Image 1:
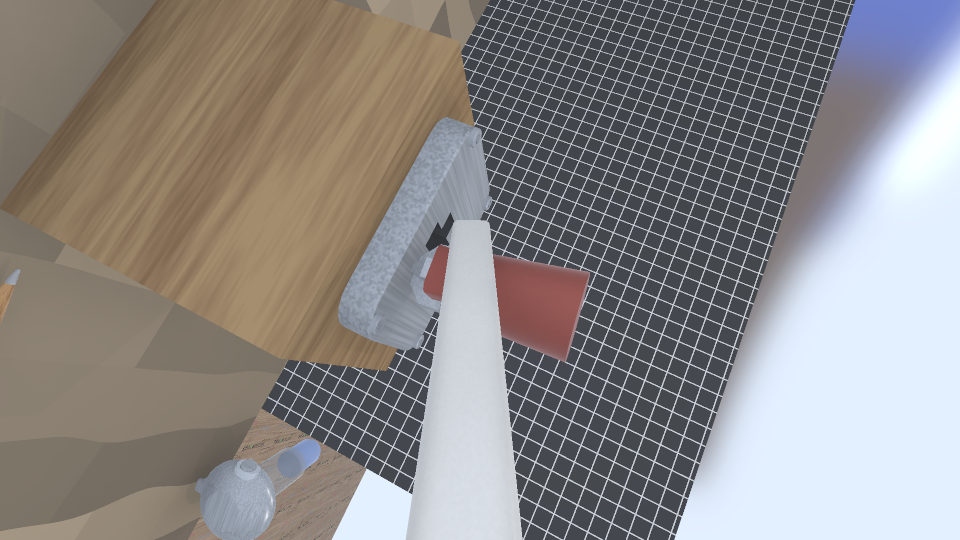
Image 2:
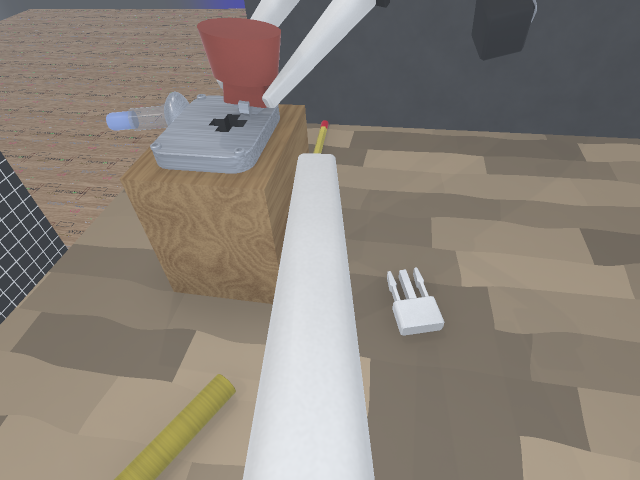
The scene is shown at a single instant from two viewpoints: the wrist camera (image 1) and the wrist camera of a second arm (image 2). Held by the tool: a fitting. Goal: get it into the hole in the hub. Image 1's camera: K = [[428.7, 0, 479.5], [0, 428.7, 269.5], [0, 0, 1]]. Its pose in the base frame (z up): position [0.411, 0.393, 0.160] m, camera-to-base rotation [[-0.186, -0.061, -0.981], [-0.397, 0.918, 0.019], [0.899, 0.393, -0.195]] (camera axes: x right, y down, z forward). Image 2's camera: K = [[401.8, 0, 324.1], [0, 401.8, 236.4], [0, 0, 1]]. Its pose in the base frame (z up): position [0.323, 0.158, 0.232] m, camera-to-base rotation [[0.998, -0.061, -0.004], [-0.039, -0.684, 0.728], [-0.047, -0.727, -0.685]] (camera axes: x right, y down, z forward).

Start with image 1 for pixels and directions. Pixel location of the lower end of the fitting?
[416, 271]
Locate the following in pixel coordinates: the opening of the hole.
[438, 244]
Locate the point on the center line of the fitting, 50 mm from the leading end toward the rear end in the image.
[569, 316]
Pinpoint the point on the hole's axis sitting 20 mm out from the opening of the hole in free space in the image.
[489, 267]
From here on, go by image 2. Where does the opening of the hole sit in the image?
[228, 122]
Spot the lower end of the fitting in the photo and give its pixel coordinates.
[250, 112]
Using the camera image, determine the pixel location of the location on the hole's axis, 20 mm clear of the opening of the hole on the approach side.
[220, 91]
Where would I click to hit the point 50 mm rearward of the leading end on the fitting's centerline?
[239, 32]
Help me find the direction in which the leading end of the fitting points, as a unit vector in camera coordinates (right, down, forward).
[-0.02, 0.63, 0.77]
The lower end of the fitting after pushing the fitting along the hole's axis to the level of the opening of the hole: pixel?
[250, 113]
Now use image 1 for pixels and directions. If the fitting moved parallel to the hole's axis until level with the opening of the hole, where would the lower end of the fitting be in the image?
[413, 270]
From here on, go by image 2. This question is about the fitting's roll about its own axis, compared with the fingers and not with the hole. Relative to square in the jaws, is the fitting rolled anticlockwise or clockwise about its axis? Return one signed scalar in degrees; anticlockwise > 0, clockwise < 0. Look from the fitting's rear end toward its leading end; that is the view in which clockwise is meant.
24.5
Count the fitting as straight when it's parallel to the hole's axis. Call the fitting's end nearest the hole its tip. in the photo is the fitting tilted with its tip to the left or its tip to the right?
left
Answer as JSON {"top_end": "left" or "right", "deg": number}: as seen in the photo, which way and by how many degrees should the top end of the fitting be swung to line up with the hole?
{"top_end": "left", "deg": 2.1}
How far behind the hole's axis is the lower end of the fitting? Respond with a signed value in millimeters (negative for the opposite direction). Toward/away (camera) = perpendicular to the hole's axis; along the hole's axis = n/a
8
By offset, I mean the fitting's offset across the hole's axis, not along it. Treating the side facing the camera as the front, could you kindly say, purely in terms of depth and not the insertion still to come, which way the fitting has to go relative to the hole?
Toward the front
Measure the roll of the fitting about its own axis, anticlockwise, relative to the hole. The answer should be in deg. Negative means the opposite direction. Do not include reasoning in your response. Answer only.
-0.3
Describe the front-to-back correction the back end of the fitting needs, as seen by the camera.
Leaning away from the camera
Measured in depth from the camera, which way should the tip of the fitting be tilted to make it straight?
Toward the camera
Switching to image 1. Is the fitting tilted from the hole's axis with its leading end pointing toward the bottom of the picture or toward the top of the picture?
down
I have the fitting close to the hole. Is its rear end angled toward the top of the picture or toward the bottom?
Top
